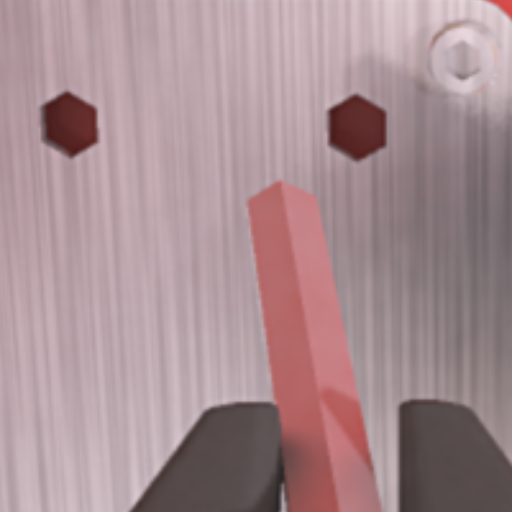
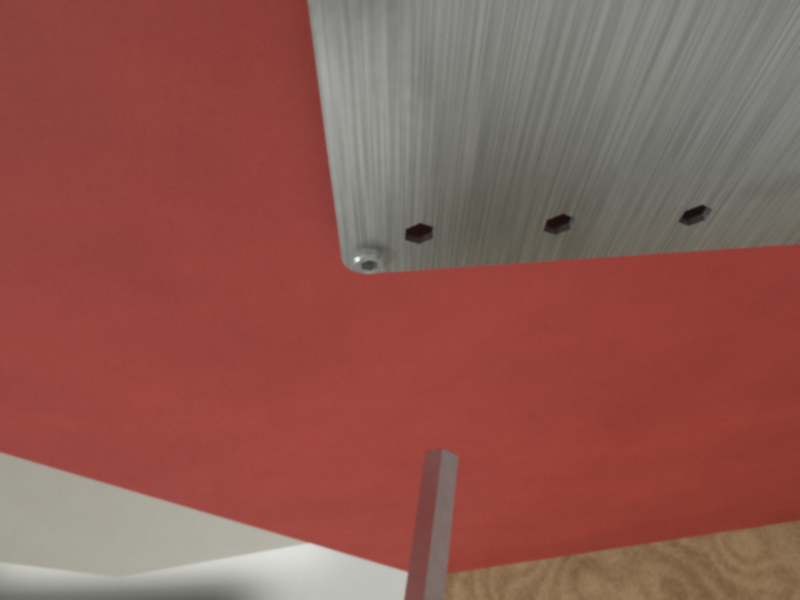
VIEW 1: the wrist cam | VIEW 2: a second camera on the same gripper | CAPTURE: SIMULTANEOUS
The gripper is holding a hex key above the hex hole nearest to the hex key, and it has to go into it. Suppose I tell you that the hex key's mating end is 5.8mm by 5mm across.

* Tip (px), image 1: (281, 214)
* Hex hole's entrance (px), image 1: (356, 128)
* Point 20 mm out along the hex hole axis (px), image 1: (320, 167)
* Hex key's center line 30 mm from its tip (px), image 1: (316, 415)
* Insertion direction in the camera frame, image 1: [0.13, -0.35, 0.93]
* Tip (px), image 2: (441, 456)
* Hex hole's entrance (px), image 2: (419, 233)
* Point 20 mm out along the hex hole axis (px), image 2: (431, 322)
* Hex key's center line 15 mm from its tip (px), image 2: (429, 554)
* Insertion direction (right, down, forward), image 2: [-0.09, -0.84, 0.54]
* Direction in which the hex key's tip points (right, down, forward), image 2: [0.16, -0.70, 0.70]
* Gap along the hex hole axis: 4.36 cm
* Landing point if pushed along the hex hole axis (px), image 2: (413, 237)
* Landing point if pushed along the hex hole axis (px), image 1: (369, 118)
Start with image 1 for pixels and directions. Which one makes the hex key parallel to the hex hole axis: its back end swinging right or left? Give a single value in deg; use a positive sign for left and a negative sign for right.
14.2
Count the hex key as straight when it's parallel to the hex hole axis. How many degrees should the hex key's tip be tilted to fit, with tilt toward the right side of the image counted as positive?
14.2°
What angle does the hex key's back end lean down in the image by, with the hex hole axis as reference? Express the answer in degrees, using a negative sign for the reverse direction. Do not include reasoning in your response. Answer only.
11.9
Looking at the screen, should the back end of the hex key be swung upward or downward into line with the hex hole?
upward
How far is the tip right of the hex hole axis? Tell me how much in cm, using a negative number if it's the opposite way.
0.12
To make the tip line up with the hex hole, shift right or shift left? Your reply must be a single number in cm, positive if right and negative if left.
-0.12
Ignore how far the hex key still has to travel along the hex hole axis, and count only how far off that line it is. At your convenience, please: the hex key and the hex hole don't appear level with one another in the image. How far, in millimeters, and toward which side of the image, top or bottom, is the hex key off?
Toward the top, 1.0 mm
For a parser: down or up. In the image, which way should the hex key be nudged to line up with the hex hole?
down
